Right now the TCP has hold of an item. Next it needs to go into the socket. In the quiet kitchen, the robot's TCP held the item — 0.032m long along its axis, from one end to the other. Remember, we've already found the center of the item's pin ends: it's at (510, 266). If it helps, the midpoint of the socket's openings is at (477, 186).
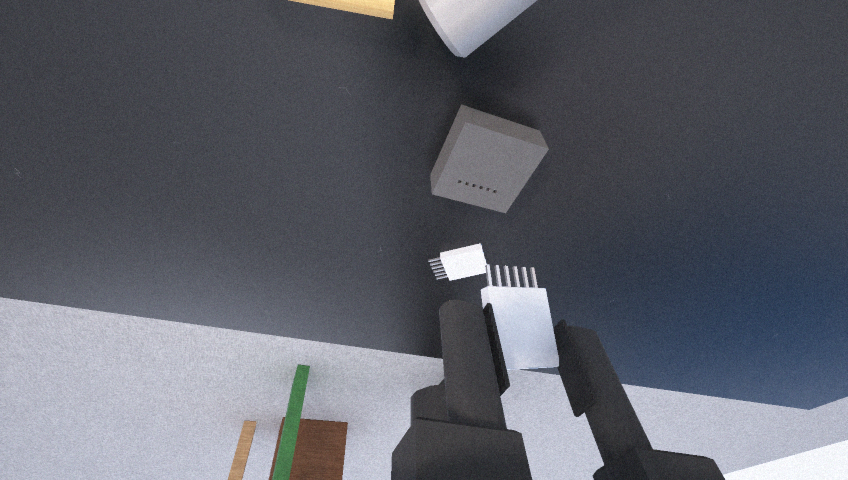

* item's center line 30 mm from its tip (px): (524, 360)
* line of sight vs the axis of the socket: 38.7°
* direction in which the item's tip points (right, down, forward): [-0.06, -0.93, 0.37]
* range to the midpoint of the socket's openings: 16.9 cm
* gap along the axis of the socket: 53 mm
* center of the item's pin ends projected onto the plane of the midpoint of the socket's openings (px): (485, 173)
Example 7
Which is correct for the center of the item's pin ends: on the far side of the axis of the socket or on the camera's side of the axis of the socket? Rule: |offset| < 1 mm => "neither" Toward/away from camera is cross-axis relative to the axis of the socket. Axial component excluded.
camera's side
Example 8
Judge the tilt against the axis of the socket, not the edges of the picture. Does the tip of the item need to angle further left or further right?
Further left
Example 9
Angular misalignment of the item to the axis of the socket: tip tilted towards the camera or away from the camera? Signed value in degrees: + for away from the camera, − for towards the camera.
-22.1
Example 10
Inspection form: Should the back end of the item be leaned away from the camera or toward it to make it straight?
The back end should be leaned 22.1° toward the camera.
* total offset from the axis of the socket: 8 mm
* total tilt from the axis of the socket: 22.7°
